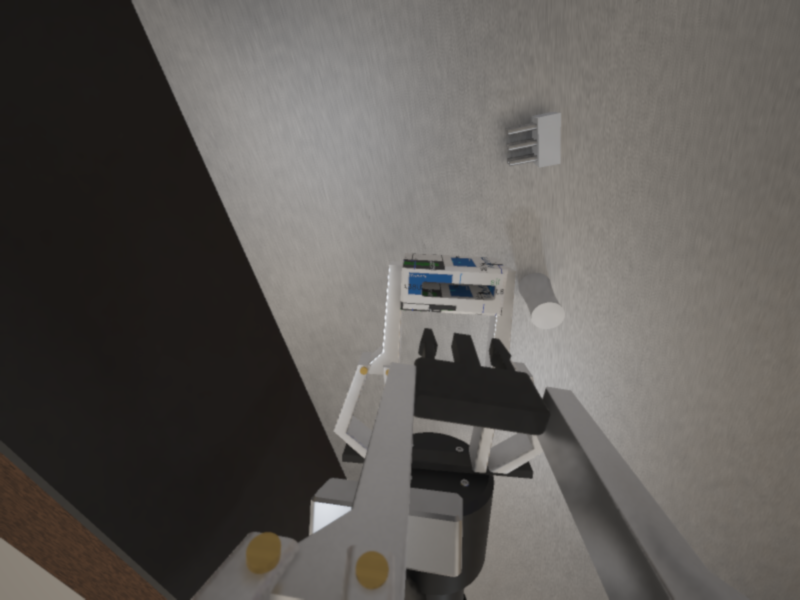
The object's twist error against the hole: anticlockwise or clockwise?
The twist error is clockwise.
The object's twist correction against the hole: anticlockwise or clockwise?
The twist correction is anticlockwise.
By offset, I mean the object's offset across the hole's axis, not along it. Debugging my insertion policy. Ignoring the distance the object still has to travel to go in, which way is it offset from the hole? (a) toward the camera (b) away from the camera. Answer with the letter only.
b
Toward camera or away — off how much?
11.0 mm away from the camera.
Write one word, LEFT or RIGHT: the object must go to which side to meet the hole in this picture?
RIGHT
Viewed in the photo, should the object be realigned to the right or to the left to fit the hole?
Right
